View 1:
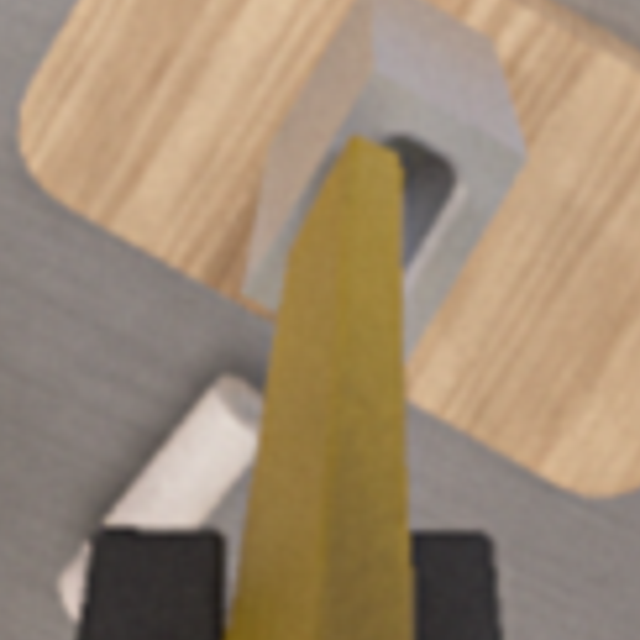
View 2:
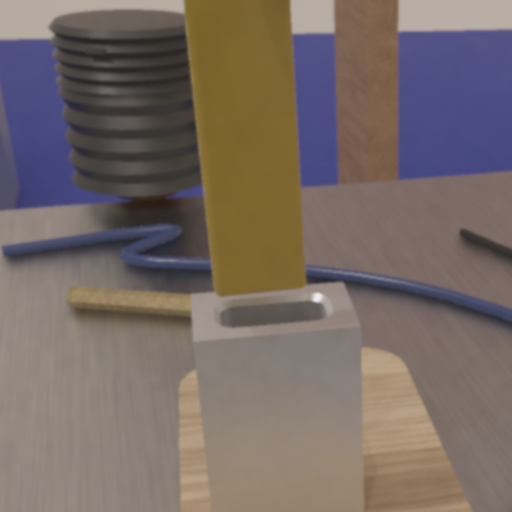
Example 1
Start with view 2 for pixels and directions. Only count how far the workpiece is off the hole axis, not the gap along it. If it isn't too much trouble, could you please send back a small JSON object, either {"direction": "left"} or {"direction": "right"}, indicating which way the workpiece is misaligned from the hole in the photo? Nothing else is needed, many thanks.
{"direction": "left"}

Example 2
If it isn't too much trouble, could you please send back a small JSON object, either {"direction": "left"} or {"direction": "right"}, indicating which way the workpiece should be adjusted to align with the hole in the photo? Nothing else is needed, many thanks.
{"direction": "right"}

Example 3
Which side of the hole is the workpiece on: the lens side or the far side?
the lens side

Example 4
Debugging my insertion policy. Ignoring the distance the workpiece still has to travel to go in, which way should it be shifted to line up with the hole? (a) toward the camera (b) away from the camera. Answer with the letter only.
b

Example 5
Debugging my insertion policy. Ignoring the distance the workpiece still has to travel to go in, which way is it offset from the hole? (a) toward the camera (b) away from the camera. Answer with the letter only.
a
